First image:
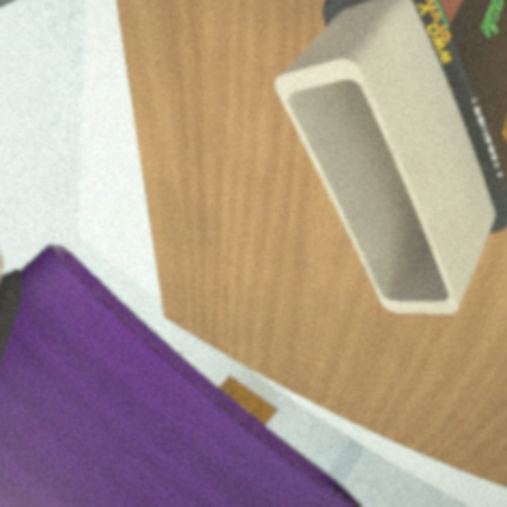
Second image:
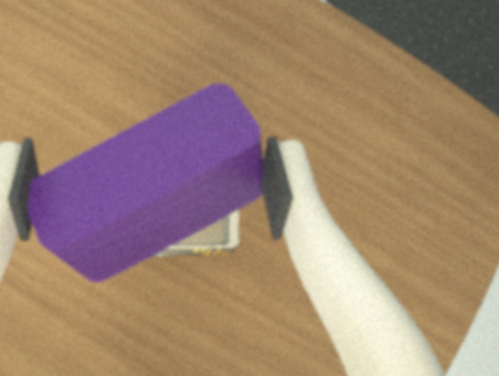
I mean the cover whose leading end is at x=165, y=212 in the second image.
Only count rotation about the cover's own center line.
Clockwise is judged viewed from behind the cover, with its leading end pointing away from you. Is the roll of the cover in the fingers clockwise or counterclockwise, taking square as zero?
Counterclockwise
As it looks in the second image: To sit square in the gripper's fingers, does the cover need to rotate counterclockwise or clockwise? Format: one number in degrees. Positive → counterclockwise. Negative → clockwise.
-24
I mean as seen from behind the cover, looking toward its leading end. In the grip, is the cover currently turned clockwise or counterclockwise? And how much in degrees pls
Counterclockwise, 24 degrees
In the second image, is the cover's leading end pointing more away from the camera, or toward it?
Away
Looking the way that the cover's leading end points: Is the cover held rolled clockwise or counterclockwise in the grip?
Counterclockwise
